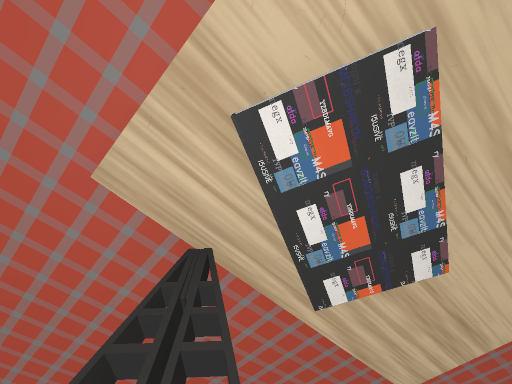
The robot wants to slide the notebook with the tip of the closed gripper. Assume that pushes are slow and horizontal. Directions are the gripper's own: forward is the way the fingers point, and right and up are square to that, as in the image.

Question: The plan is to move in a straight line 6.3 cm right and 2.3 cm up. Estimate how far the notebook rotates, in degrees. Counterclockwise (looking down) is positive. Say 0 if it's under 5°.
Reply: 0
